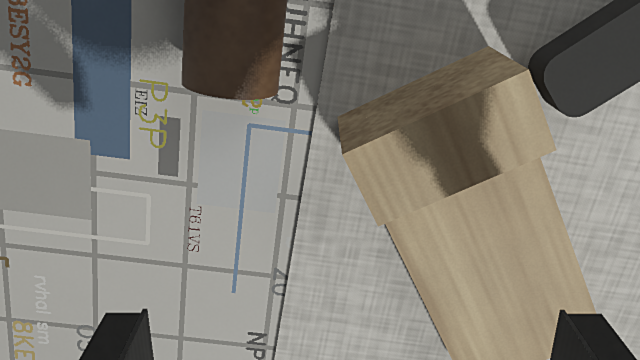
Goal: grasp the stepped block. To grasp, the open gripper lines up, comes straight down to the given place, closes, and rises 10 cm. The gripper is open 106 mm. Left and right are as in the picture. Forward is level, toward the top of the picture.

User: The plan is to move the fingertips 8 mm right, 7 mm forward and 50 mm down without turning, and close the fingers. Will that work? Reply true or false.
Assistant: false

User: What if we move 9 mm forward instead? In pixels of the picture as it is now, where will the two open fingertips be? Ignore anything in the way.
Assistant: (147, 306) and (559, 307)

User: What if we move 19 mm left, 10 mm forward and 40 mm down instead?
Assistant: (121, 230) and (451, 231)
